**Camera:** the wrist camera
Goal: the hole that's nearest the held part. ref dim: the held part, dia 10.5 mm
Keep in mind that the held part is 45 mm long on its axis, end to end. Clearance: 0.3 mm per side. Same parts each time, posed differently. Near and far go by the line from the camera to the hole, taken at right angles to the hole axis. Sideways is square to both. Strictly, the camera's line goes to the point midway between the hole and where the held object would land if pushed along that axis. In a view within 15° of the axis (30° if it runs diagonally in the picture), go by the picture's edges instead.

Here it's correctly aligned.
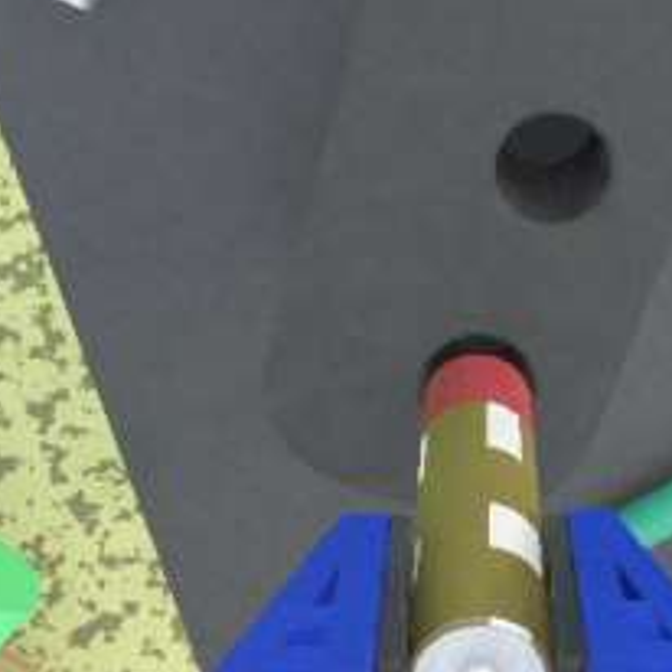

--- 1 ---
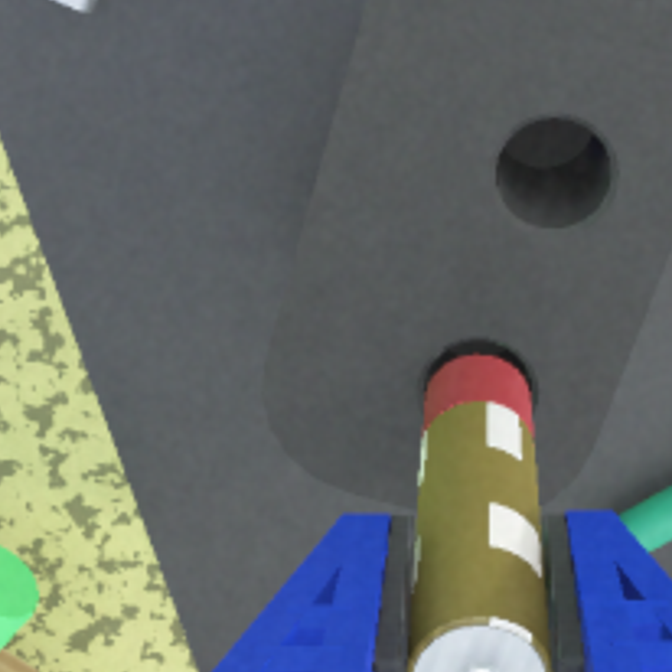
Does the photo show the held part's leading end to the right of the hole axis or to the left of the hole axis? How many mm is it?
0.0 mm
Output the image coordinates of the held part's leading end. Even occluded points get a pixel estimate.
(477, 400)
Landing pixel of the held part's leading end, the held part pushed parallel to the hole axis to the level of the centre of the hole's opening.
(477, 391)

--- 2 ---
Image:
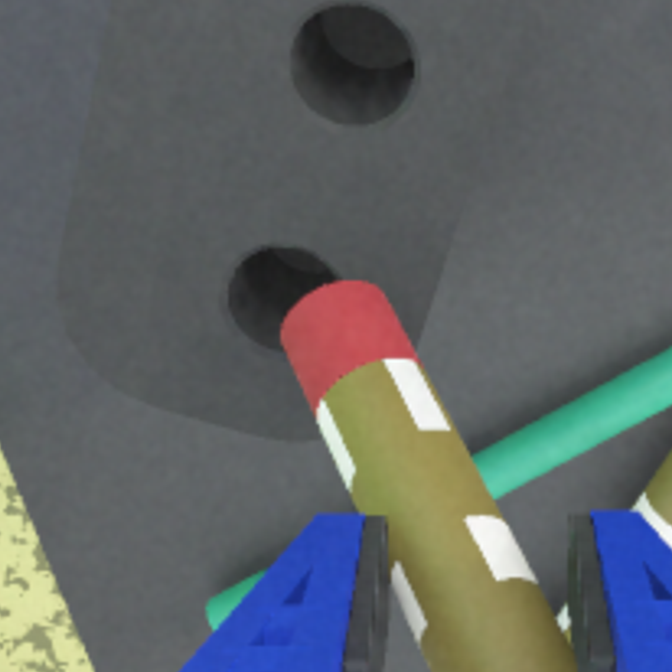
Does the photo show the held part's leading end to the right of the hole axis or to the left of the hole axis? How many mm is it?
4.8 mm right
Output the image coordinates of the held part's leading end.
(333, 319)
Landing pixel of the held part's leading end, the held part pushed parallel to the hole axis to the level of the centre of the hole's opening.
(337, 306)

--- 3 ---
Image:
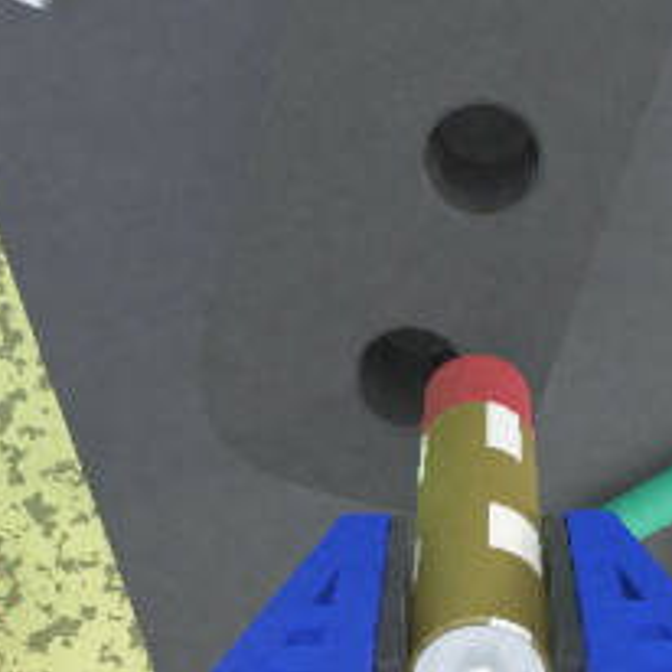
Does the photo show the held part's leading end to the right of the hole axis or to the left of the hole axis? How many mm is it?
6.9 mm right
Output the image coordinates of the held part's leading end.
(477, 400)
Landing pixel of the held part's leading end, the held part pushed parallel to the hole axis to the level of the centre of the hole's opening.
(478, 388)
